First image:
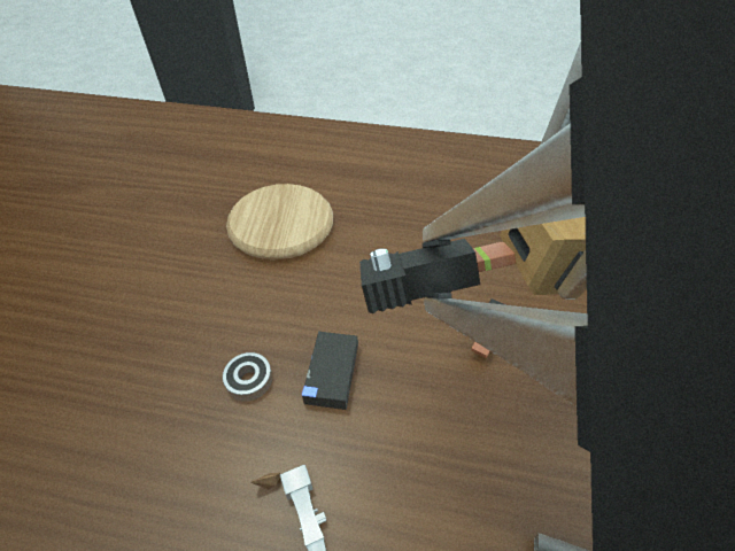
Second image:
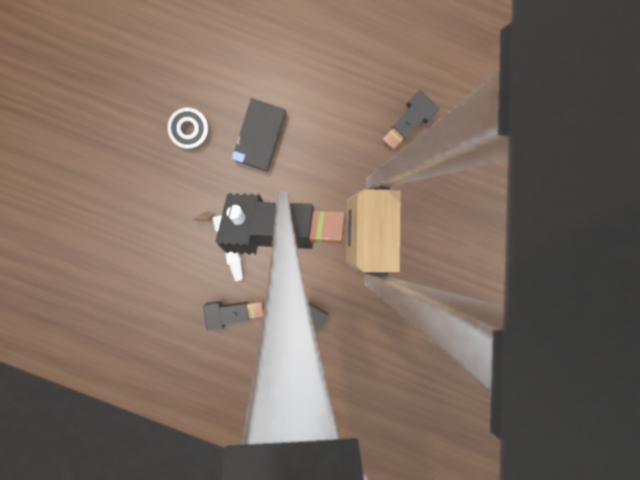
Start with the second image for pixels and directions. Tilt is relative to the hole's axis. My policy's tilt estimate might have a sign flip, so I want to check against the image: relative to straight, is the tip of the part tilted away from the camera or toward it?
The tip is tilted toward the camera.
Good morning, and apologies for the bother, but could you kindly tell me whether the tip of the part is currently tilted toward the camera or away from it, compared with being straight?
Toward
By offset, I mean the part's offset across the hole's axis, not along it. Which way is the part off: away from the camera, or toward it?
away
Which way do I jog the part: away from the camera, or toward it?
toward
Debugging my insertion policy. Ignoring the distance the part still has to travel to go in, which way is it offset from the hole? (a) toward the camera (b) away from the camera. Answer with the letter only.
b
